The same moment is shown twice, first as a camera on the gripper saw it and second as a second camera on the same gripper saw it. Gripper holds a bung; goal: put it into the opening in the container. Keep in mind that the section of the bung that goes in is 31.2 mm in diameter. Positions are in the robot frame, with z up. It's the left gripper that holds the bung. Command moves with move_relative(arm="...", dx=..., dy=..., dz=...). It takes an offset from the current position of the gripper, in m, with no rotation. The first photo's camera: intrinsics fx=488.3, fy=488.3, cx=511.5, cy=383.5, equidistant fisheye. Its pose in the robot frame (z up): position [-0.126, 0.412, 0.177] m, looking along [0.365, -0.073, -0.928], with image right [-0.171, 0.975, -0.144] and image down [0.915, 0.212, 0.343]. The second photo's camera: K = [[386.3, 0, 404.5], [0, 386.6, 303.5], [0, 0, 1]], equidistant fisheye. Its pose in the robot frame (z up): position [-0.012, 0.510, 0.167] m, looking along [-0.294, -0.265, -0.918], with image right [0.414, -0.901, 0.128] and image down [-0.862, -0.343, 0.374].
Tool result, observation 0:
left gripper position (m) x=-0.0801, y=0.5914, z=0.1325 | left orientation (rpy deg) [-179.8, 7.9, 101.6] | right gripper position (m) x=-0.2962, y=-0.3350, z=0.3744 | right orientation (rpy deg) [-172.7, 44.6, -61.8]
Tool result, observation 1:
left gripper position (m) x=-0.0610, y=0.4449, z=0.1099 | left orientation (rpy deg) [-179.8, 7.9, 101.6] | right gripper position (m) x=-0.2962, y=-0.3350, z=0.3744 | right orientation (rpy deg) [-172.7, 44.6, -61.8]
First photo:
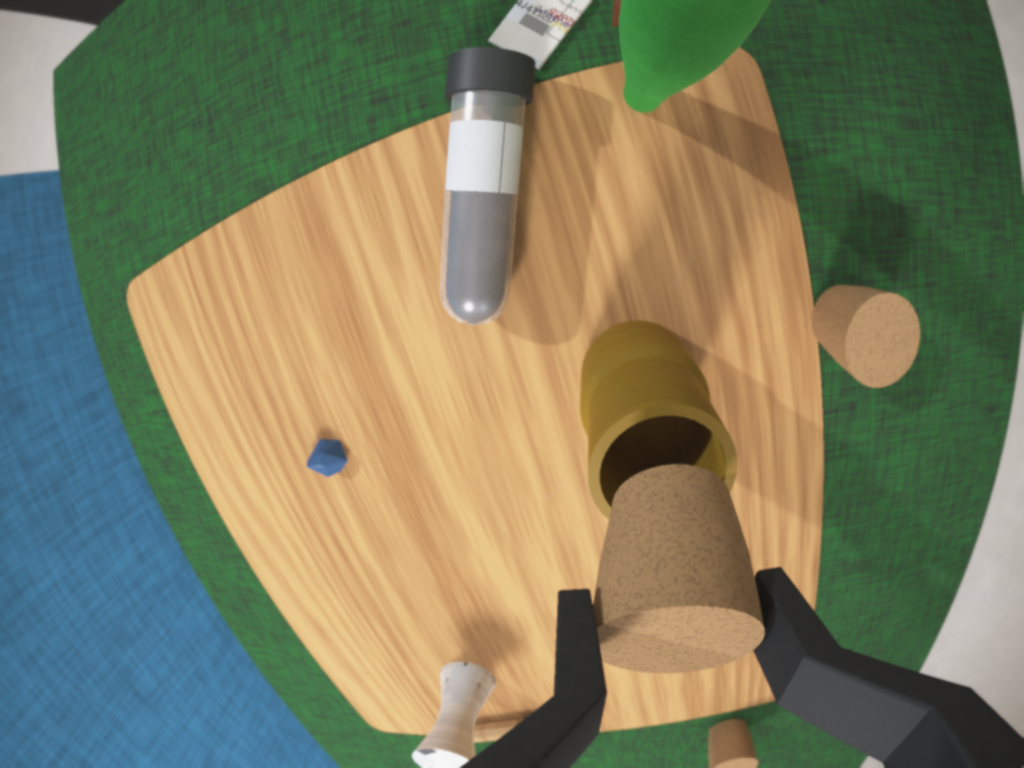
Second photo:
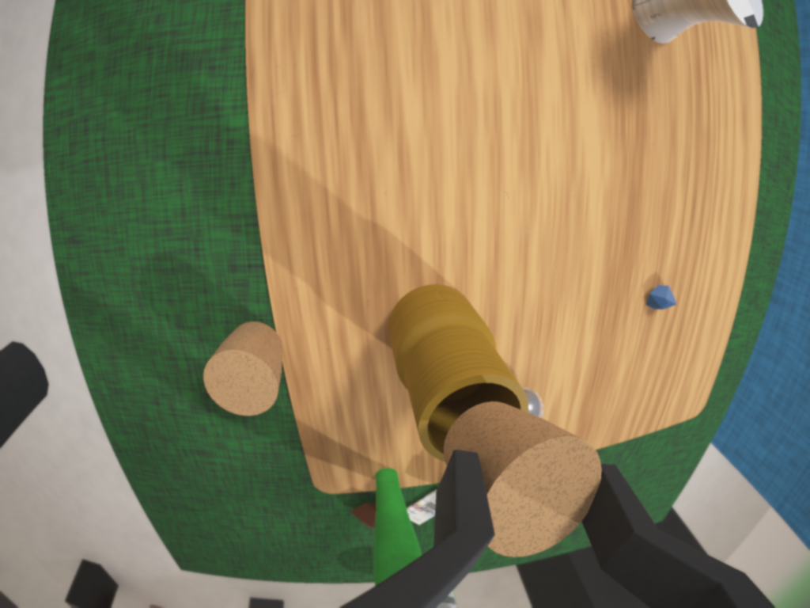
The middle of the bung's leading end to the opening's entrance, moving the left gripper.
move_relative(arm="left", dx=-0.0011, dy=-0.0006, dz=-0.0114)

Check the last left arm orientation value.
[-179.8, 7.9, 101.6]

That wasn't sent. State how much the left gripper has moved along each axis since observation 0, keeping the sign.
x=0.0191, y=-0.1465, z=-0.0226
